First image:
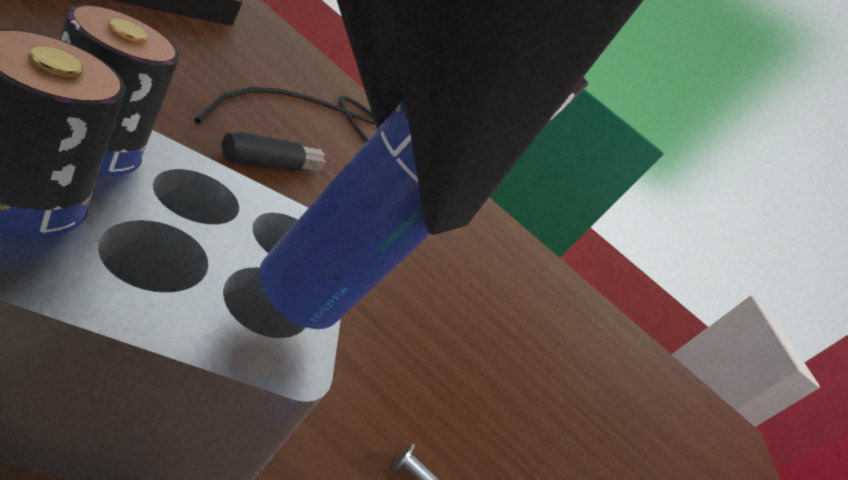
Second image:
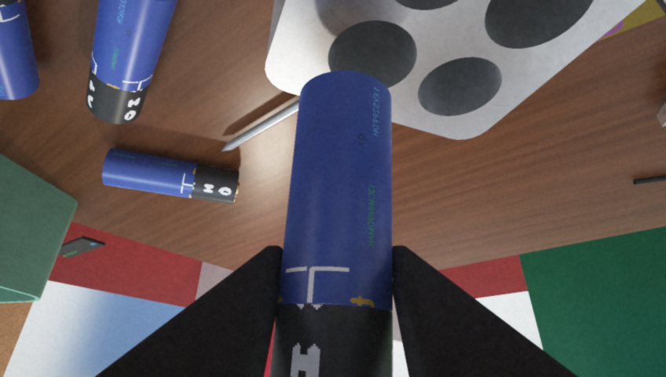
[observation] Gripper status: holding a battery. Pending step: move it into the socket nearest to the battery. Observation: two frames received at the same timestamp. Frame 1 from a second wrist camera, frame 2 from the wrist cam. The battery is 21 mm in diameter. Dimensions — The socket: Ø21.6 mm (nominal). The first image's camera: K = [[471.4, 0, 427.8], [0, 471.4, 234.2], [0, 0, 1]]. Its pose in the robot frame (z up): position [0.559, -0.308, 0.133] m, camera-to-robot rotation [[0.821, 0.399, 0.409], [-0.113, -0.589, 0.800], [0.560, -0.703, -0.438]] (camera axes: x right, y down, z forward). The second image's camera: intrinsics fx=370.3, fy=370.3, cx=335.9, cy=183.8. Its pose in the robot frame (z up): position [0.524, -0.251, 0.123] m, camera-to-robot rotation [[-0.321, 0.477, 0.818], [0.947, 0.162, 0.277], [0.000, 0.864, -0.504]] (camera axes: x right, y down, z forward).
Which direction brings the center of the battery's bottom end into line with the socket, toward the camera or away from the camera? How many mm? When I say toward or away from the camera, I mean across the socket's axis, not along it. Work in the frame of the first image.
away, 4.9 mm
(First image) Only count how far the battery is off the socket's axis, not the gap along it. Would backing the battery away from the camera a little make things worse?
No
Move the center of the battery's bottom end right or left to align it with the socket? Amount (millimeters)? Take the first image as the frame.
left, 4.7 mm
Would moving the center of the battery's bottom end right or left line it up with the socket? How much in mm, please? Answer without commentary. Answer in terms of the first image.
left, 4.7 mm
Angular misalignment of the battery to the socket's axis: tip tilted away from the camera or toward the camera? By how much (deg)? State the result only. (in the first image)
toward, 2°
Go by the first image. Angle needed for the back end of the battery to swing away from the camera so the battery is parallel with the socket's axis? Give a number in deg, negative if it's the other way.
-2
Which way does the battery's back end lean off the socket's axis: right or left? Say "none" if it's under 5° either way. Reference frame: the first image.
right
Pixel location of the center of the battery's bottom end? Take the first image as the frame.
[301, 289]
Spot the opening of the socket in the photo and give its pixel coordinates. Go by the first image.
[269, 300]
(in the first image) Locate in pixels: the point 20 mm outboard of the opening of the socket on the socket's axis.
[307, 242]
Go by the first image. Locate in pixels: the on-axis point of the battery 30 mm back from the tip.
[389, 199]
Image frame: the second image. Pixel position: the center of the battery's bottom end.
[345, 99]
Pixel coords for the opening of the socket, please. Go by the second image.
[372, 59]
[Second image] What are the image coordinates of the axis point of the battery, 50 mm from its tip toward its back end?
[333, 333]
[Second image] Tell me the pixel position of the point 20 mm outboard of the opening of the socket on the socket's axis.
[376, 123]
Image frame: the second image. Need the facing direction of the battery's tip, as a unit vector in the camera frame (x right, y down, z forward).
[0.05, -0.92, 0.38]
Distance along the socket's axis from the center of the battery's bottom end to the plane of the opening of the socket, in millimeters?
12.0 mm
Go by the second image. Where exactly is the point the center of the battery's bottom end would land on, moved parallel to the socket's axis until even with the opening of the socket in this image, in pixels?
[344, 63]
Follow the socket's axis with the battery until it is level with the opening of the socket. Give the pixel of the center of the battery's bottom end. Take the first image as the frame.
[278, 323]
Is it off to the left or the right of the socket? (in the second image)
left
